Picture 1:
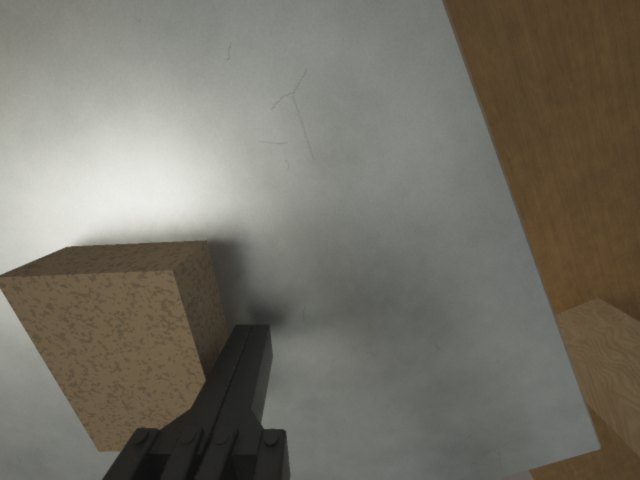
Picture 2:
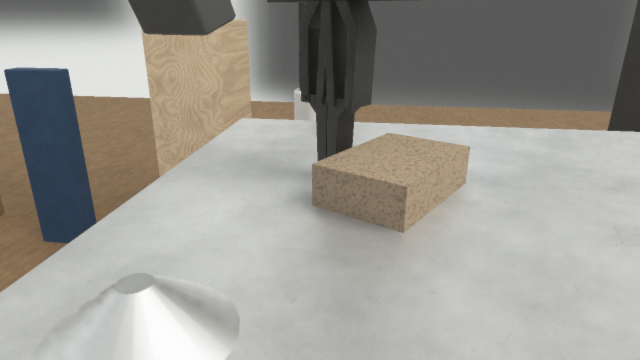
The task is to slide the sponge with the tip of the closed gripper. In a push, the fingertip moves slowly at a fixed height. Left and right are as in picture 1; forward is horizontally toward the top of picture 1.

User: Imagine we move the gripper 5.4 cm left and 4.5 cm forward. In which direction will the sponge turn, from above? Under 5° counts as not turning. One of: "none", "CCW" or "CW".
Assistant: CCW

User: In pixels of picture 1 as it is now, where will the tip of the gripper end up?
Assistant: [126, 262]

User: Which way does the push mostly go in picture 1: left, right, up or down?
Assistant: left

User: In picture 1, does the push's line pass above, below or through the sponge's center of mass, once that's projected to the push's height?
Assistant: Above it
